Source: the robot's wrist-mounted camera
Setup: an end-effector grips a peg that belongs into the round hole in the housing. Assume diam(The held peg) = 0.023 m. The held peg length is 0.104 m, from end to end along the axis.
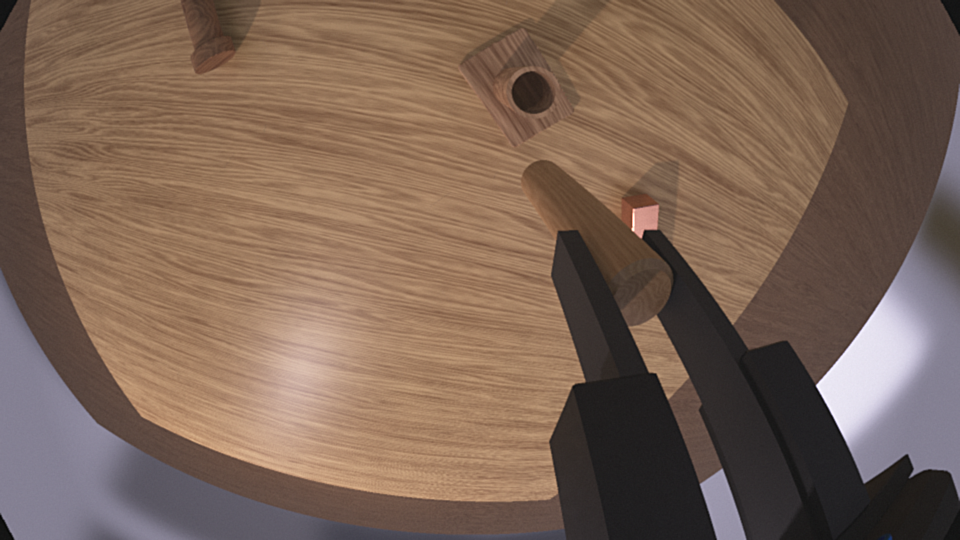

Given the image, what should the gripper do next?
Move the peg 2.6 mm left and 44.8 mm toward the top of the picture. Then push it straight in.
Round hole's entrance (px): (533, 92)
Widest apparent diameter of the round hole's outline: 44 px
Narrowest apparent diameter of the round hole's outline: 43 px
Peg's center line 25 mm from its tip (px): (555, 195)
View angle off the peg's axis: 23°
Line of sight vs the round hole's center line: 13°
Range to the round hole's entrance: 18.6 cm
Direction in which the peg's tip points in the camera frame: [-0.10, -0.53, 0.84]

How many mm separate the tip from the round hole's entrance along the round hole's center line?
Unclear from nearly end-on: roughly 7 to 27 mm. A look from the side would settle it.
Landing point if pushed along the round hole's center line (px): (534, 170)
